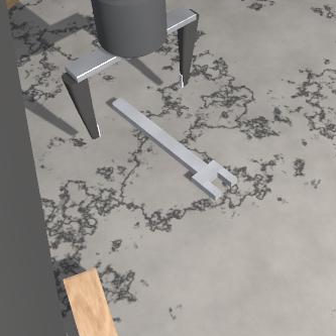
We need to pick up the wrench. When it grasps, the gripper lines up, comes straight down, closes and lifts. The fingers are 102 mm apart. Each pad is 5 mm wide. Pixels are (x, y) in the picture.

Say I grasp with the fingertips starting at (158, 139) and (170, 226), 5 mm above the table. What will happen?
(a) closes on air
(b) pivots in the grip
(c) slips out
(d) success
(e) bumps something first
e
